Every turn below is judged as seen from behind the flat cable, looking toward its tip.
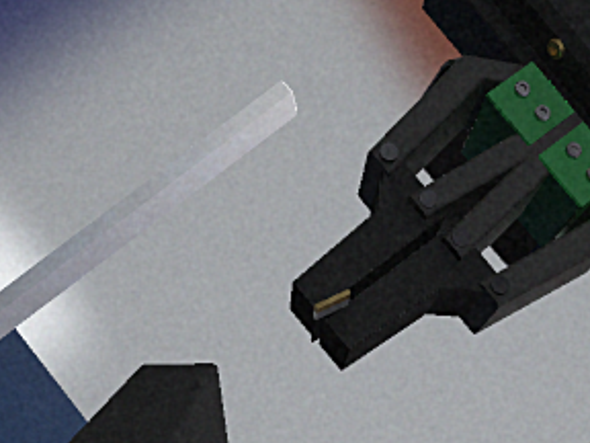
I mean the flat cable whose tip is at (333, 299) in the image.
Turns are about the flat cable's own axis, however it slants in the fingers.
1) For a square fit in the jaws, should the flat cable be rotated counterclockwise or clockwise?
Clockwise
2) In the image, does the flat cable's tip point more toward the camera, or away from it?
Toward
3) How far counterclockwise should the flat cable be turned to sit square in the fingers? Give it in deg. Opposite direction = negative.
-13
